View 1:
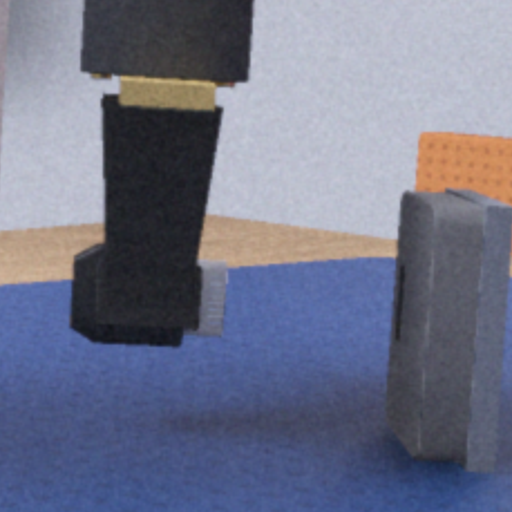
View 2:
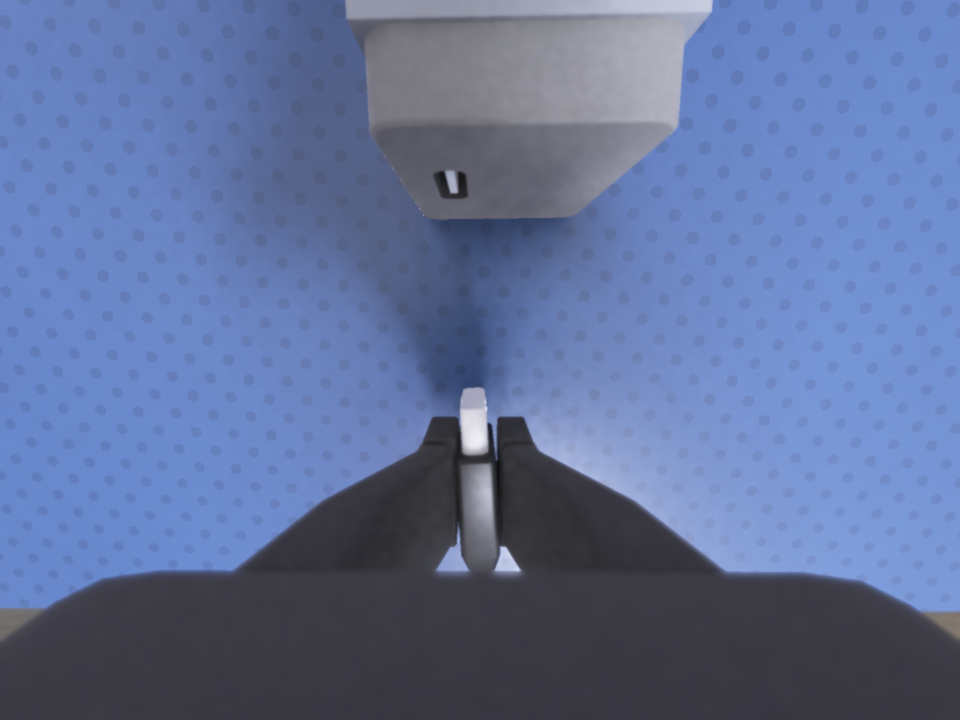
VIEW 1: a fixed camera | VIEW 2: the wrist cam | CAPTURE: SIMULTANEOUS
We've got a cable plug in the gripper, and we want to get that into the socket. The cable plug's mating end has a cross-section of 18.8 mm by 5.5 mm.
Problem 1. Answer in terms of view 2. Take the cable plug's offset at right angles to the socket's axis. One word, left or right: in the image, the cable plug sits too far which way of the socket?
right

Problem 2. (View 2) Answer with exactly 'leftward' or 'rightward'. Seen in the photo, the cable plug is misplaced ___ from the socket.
rightward

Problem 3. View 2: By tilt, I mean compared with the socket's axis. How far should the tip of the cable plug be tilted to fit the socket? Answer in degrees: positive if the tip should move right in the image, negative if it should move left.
+2°

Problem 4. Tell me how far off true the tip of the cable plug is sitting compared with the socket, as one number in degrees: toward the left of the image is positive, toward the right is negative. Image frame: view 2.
2°

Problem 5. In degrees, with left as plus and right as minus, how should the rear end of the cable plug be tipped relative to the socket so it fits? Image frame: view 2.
+2°
